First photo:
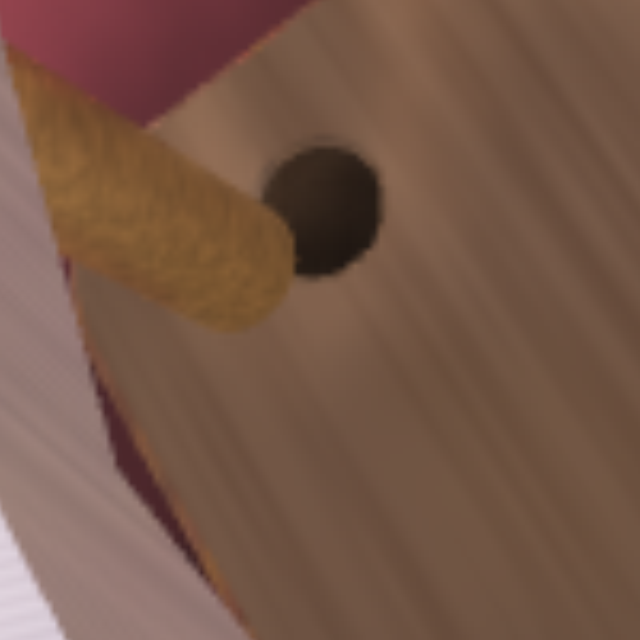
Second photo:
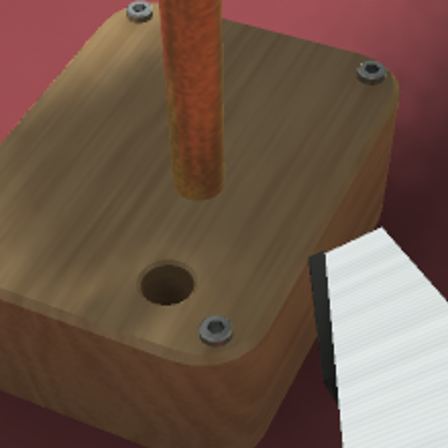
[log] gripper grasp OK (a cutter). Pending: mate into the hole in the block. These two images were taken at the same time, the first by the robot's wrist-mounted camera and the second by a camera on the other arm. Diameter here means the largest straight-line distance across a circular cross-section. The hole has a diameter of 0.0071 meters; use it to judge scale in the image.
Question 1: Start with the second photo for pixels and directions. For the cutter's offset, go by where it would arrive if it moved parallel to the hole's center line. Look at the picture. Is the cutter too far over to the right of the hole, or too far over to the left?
right
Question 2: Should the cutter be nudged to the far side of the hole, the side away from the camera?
No
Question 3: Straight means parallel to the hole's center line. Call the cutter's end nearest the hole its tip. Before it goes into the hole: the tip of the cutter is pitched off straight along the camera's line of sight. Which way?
Away from the lens
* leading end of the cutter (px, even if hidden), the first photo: x=241, y=270
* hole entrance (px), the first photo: x=315, y=208
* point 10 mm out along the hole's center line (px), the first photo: x=232, y=153
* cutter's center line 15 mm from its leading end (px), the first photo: x=76, y=176
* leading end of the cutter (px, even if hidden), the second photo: x=199, y=185
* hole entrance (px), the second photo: x=167, y=282
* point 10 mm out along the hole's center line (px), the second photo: x=161, y=226
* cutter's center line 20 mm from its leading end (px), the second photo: x=192, y=45
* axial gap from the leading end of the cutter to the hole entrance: 11.9 mm
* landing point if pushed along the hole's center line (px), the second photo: x=202, y=254
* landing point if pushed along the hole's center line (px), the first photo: x=340, y=328
